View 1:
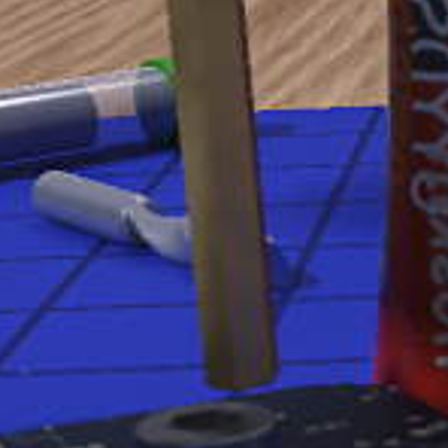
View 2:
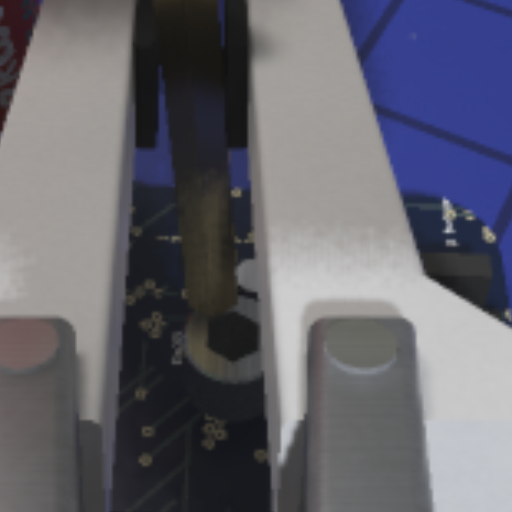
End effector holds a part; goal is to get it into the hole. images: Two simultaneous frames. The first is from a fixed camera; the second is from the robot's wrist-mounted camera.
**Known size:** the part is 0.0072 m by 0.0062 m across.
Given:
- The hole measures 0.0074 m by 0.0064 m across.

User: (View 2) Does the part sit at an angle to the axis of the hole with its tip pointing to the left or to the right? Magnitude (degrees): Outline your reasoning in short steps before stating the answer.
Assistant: Tip at [213, 295]
30 mm back along its center line: [199, 137]
If it were straight, that would be at [216, 137]
The difference has a component of 17.2 px to the left
At about 9.17 px/mm, that's 17.2 / 9.17 = 1.9 mm
Its rear end leans asin(1.9 / 30) = 4° that way, so its tip points to the right
Answer: right, 4 deg

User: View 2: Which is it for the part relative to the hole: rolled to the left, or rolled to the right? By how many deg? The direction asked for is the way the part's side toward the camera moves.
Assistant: right, 3 deg

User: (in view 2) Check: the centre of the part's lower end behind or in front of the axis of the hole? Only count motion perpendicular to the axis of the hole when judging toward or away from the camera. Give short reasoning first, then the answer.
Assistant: View 2: tip at [213, 295], hole at [233, 336]
View 1: tip at [243, 383], hole at [206, 420]
Let g be the gap along the axis, d the offset away from view 2's camera, and s the offset to the right in view 2
s ≈ -2.7 mm
In view 2 it looks 4.9 mm out along the axis: 0.54 g + 0.84 d + 0.01 s = 4.9
In view 1 it looks 3.0 mm out along the axis: 0.96 g + 0.08 d - 0.26 s = 3.0
Solving: g = 2.0 mm, d = 4.6 mm
Answer: behind

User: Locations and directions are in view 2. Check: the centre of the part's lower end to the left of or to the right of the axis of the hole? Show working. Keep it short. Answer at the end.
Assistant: Tip at [213, 295], hole at [233, 336]
Gap along the axis ≈ 2.0 mm
Pushed straight in, it lands at [212, 304]
Its miss has a component of 21.6 px to the left
Scale that way ≈ 8.02 px/mm
Offset = 21.6 / 8.02 = 2.7 mm
Answer: left
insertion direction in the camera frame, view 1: [0.05, 0.96, 0.26]
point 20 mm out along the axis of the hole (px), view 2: [237, 238]
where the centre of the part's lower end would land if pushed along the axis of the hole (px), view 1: [245, 405]
